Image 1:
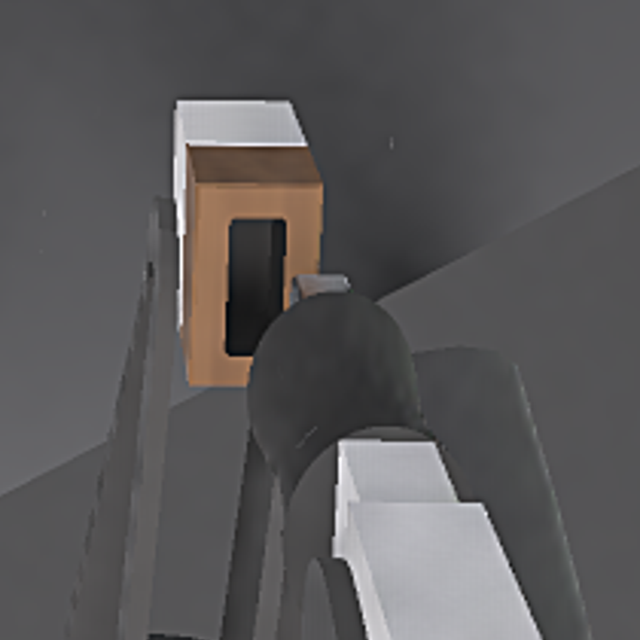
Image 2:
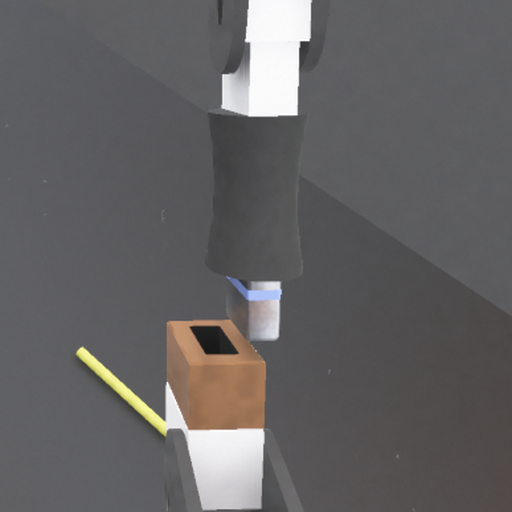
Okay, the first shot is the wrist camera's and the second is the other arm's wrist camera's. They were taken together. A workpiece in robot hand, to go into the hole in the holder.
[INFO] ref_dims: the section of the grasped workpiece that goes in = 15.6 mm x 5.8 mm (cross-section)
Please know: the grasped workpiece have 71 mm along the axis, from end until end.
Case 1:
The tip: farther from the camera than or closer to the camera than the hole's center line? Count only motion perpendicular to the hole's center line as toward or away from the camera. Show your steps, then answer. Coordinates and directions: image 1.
Image 1: tip at (314, 341), hole at (255, 287)
Image 2: tip at (251, 326), hole at (213, 339)
Let g be the gap along the axis, d the offset away from image 1's camera, and s the offset to the right in image 1
s ≈ 4.2 mm
In image 1 it looks 6.8 mm out along the axis: 0.42 g + 0.91 d - 0.02 s = 6.8
In image 2 it looks 2.6 mm out along the axis: 0.94 g - 0.28 d + 0.17 s = 2.6
Solving: g = 3.7 mm, d = 5.8 mm
=> farther
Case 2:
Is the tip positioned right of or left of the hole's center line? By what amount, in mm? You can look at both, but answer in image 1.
right, 4.2 mm
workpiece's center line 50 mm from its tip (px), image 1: (406, 620)
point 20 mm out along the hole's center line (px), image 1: (279, 374)
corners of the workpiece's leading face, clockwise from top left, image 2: (226, 314), (255, 313), (278, 340), (246, 341)
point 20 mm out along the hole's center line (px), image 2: (215, 233)
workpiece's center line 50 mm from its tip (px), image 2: (258, 43)
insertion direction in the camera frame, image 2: [0.01, 0.99, 0.16]
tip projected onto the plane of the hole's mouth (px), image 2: (250, 346)
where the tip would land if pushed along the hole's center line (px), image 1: (309, 325)
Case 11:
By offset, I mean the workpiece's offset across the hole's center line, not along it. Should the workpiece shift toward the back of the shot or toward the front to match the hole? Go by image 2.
Toward the back
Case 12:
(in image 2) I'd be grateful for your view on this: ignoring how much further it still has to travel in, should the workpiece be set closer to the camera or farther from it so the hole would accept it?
farther
